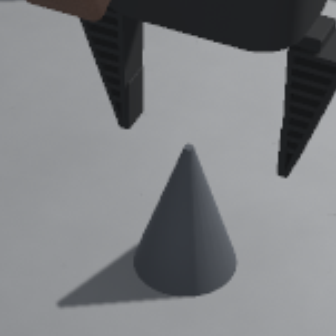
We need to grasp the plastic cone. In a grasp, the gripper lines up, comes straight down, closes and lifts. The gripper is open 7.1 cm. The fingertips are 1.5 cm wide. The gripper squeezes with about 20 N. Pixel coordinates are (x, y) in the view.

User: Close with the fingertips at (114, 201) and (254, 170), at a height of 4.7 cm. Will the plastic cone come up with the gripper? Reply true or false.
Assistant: true
